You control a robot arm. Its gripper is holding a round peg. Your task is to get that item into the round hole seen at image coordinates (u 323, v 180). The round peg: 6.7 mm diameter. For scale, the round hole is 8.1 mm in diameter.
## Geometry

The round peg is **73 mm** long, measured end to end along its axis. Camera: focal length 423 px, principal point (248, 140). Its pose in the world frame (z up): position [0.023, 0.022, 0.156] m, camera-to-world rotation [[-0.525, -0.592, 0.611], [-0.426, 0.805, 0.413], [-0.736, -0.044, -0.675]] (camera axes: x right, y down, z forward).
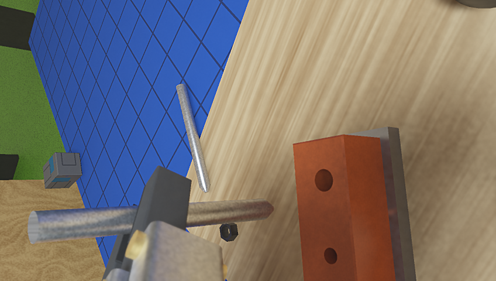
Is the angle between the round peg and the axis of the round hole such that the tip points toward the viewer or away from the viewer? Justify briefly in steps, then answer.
Tip at (271, 208)
50 mm back along its center line: (133, 219)
If it were straight, that would be at (130, 221)
The difference has a component of 2.8 px toward the viewer
At about 1.92 px/mm, that's 2.8 / 1.92 = 1.5 mm
Its tail end leans asin(1.5 / 50) = 2° that way, so its tip points away from the viewer
Final answer: Away
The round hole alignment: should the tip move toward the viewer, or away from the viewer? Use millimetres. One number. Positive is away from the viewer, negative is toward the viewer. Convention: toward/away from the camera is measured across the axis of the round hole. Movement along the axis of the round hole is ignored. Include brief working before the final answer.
Tip at (271, 208), round hole at (323, 180)
Gap along the axis ≈ 22.4 mm
Pushed straight in, it lands at (314, 204)
Its miss has a component of 11.5 px away from the viewer
Scale that way ≈ 2.21 px/mm
Offset = 11.5 / 2.21 = 5.2 mm
Final answer: -5.2
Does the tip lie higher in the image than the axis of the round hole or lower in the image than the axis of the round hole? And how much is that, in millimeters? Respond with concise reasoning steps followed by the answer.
Tip at (271, 208), round hole at (323, 180)
Gap along the axis ≈ 22.4 mm
Pushed straight in, it lands at (314, 204)
Its miss has a component of 23.5 px toward the bottom of the picture
Scale that way ≈ 2.8 px/mm
Offset = 23.5 / 2.8 = 8.4 mm
Final answer: Lower, 8.4 mm
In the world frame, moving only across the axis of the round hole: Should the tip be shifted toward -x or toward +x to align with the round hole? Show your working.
Move toward the bottom of the picture ≈ -8.4 mm, along [-0.70, 0.71, 0.00]
Move away from the viewer ≈ -5.2 mm, along [0.71, 0.70, 0.00]
x: -8.4 × -0.7 + -5.2 × 0.71 = 2.2 mm
Final answer: +x
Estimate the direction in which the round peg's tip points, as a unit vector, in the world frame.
[0.01, 0.03, -1.00]
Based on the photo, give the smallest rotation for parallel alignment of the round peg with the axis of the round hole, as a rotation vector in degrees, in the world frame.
[-2, 1, 0]
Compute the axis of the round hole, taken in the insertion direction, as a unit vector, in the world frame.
[0.00, 0.00, -1.00]
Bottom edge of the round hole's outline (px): (324, 191)
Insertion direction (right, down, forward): [0.74, 0.04, 0.68]
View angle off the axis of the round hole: 37 degrees
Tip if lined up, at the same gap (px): (280, 181)
